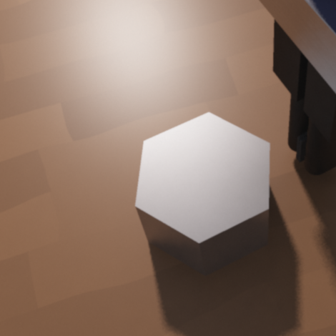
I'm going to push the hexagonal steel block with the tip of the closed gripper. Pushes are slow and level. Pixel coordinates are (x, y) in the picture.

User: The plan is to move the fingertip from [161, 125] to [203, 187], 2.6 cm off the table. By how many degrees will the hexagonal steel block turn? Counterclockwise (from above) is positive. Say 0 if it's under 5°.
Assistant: 0
